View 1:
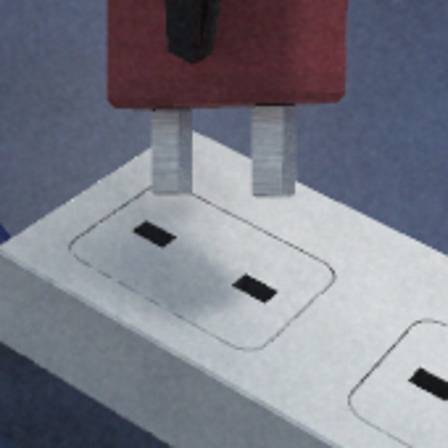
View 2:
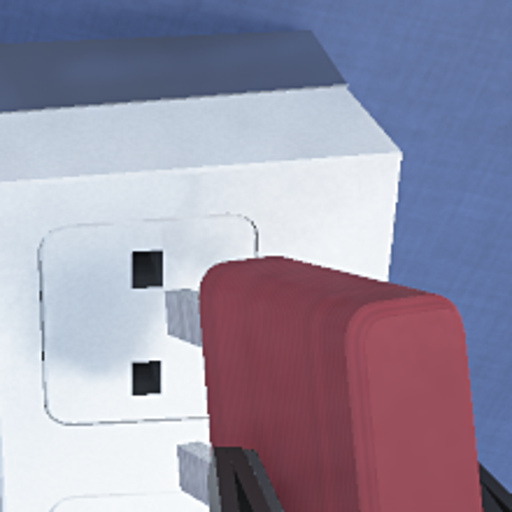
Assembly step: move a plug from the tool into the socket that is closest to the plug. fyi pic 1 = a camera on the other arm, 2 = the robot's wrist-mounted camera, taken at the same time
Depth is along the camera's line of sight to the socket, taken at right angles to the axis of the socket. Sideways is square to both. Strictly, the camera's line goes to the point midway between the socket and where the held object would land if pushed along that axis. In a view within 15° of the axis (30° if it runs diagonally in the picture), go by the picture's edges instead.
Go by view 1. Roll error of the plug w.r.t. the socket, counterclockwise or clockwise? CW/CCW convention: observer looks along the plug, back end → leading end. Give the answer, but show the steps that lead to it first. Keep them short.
Across its leading end, its midline runs from x=158, y=194 to x=288, y=197
Matched to the socket, that would run from x=152, y=194 to x=294, y=196
So it's rolled about 7° clockwise
Answer: clockwise
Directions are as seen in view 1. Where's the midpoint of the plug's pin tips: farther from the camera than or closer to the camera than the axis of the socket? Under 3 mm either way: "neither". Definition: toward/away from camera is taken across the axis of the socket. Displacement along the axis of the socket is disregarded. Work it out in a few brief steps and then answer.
View 1: leading end at x=220, y=195, socket at x=203, y=260
View 2: leading end at x=181, y=386, socket at x=146, y=325
Let g be the gap along the axis, d the offset away from view 1's camera, and s the offset to the right in view 1
s ≈ 0.5 mm
In view 1 it looks 11.6 mm out along the axis: 0.81 g + 0.59 d = 11.6
In view 2 it looks 1.6 mm across the axis (right is positive): 0.99 d + 0.16 s = 1.6
Solving: g = 13.2 mm, d = 1.5 mm
Answer: neither
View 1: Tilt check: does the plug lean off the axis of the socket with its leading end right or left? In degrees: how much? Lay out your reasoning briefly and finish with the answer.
Leading end at x=220, y=195
30 mm back along its center line: x=221, y=18
If it were straight, that would be at x=255, y=39
The difference has a component of 38.6 px left
At about 6.07 px/mm, that's 38.6 / 6.07 = 6.4 mm
Its back end leans asin(6.4 / 30) = 12° that way, so its leading end points right
Answer: 12° right
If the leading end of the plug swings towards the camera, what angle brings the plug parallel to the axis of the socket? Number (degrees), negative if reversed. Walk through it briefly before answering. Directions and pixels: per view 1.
If it were straight, the plug would be seen about 57° from end-on
It's seen about 88° from end-on
Its back end leans 88 - 57 = 31° farther from the camera, so its leading end points closer to the camera
Answer: -31
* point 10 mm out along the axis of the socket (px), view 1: x=213, y=215
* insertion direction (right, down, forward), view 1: [-0.14, 0.76, 0.64]
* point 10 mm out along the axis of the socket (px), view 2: x=164, y=372
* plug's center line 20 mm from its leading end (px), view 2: x=279, y=431
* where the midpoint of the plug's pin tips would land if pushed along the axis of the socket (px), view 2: x=156, y=323
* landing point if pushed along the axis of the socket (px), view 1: x=207, y=256
